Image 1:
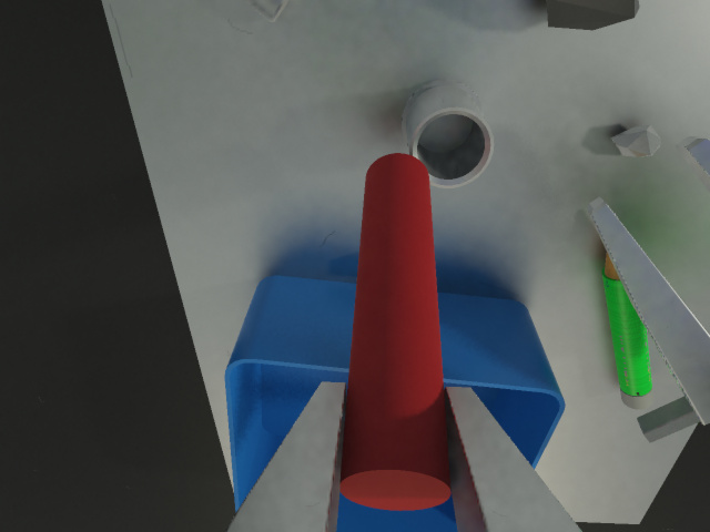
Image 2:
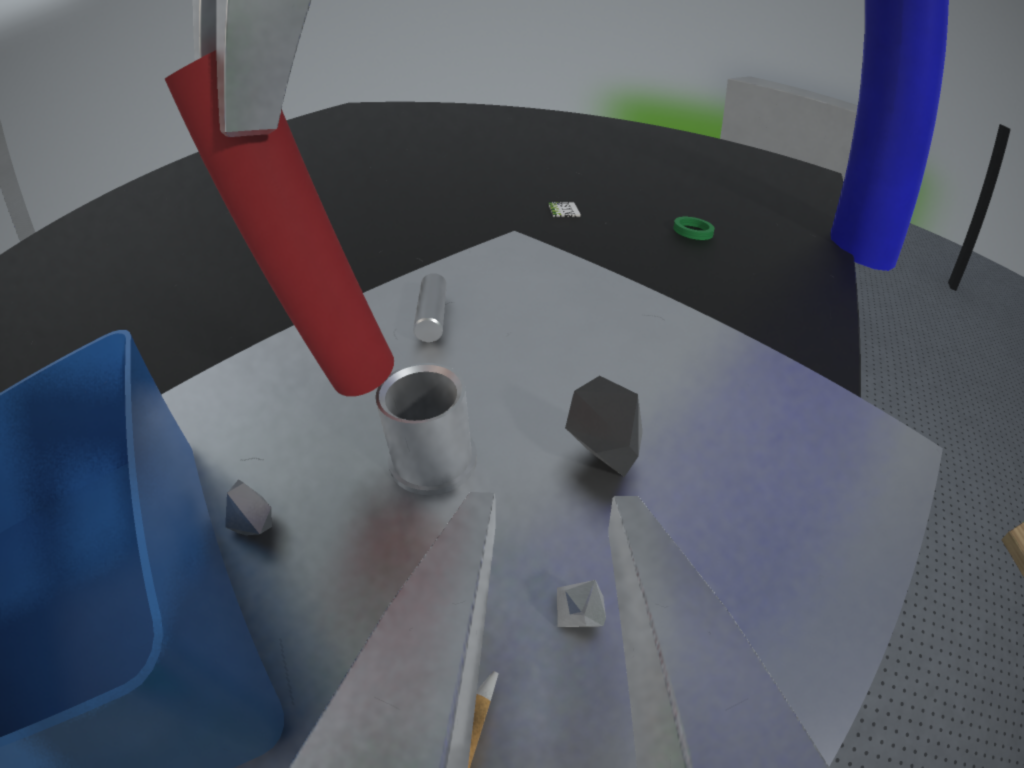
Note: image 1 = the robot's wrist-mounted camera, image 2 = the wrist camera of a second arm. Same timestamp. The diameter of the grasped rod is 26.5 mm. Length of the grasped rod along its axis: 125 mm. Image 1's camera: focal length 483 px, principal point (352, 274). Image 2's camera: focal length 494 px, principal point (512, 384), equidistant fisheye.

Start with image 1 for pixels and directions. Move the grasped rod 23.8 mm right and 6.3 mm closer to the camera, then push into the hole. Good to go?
No. Swing the grasped rod's rear end 4° right and 12° closer to the camera, pivoting on its tip. Then make that move, and push it straight in.
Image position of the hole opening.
(451, 149)
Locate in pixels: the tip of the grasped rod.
(397, 180)
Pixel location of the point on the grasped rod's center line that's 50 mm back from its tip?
(396, 266)
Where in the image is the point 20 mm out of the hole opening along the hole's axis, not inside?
(457, 168)
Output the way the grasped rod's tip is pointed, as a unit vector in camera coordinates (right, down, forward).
[0.07, -0.72, 0.69]
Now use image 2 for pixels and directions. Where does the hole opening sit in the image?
(420, 391)
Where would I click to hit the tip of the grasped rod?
(362, 370)
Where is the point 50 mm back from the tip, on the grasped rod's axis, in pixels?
(306, 267)
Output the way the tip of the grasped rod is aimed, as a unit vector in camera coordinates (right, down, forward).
[0.18, 0.65, 0.74]
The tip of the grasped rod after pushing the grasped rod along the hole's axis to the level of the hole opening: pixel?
(364, 378)
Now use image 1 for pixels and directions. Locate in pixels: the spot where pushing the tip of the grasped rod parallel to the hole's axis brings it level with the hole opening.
(396, 176)
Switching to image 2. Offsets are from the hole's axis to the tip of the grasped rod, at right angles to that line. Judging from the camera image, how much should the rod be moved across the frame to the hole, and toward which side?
19.8 mm toward the right
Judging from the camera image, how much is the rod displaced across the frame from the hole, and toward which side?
19.8 mm toward the left
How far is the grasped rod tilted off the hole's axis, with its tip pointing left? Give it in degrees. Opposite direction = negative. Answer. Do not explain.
-12
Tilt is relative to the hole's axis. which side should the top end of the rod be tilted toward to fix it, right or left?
right
